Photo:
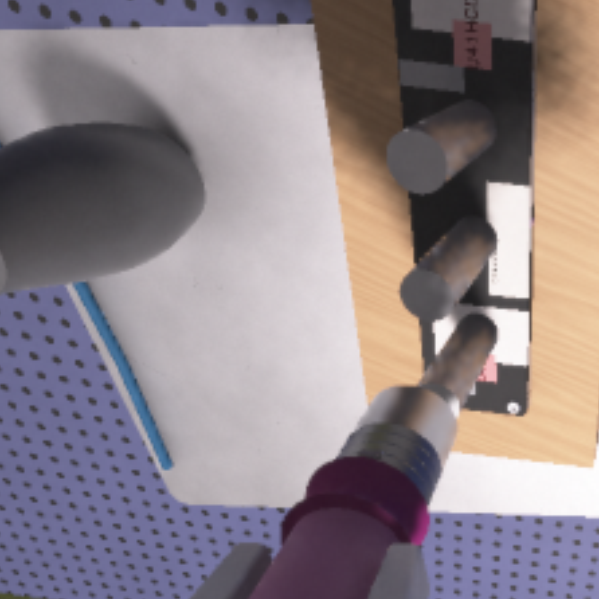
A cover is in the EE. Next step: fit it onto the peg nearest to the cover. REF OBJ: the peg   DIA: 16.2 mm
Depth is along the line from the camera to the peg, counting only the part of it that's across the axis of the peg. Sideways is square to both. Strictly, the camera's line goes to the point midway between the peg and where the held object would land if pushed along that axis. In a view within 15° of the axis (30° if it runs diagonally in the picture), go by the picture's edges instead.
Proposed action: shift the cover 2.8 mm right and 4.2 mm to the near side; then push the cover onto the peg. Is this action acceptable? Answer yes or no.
No. That move goes the wrong way. Swing the cover's rear end 3 degrees left and 2 degrees to the far side, pivoting on its leading end. Shift the cover 2.8 mm right and 4.2 mm to the far side. Then guide it straight on.
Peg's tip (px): [435, 404]
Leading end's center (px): [413, 422]
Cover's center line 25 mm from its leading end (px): [386, 474]
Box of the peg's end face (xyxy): [410, 383, 459, 425]
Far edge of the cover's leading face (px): [395, 452]
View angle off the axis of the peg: 37 degrees
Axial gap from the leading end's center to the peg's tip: 18.3 mm
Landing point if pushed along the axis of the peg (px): [432, 391]
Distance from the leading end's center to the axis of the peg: 5.0 mm
